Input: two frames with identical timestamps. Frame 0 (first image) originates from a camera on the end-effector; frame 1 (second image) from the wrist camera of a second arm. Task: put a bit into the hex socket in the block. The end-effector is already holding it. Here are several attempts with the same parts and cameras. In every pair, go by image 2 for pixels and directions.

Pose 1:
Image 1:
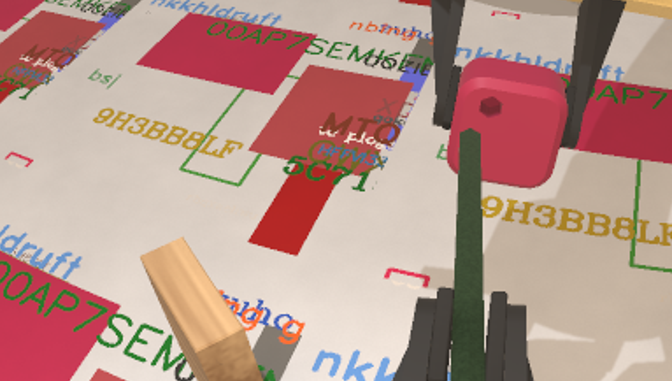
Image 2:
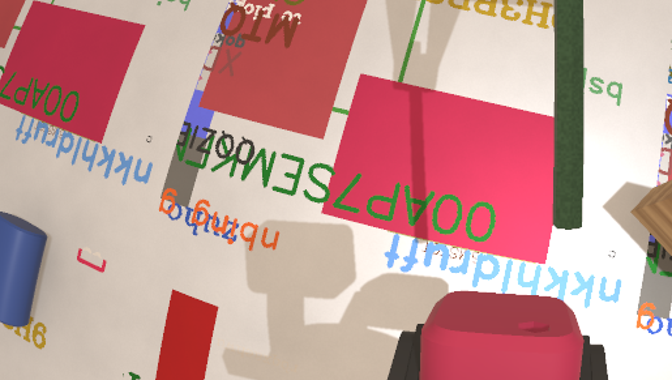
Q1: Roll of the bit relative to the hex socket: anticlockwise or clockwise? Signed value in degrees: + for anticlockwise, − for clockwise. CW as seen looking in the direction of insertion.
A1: +7
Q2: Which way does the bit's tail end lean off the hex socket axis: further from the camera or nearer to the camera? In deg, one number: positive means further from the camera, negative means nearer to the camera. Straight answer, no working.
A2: -2

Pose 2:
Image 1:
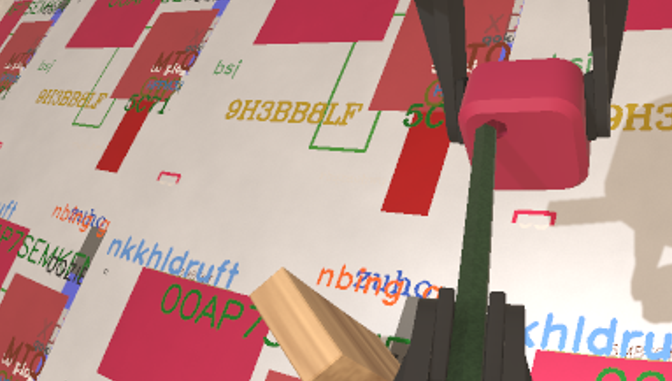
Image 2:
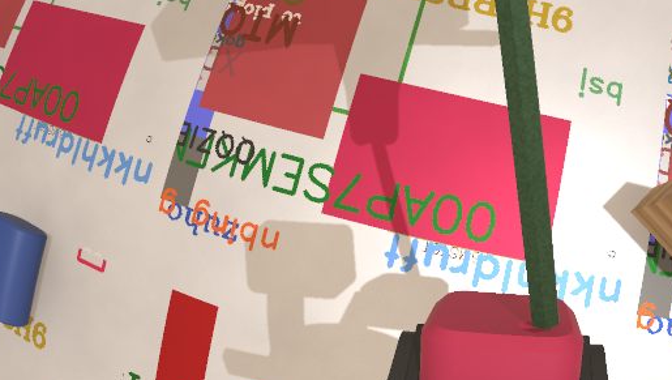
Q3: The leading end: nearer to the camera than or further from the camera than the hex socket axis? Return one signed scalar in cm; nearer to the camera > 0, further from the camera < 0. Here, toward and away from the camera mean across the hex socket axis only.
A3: -0.06
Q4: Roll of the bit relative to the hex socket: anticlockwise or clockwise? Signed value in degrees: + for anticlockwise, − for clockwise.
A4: -4
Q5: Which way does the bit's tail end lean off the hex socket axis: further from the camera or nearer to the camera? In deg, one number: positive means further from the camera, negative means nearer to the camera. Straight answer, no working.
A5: -17
